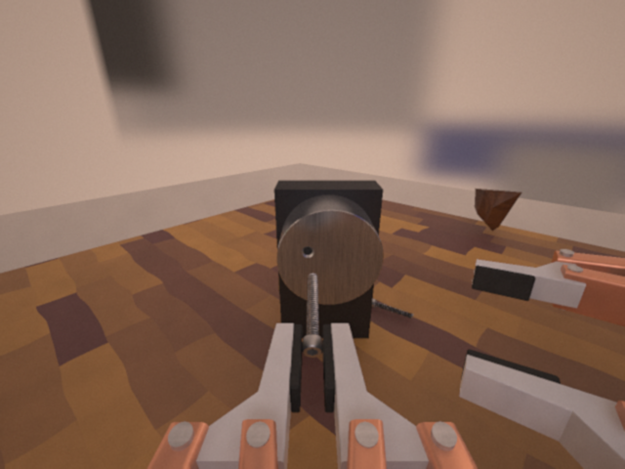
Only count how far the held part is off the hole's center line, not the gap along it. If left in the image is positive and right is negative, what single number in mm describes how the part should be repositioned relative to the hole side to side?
+2.4 mm
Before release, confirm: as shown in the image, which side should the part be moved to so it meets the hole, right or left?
Left
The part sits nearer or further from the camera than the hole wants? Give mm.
Nearer, 2.4 mm.
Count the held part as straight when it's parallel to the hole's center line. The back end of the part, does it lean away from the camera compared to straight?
Yes
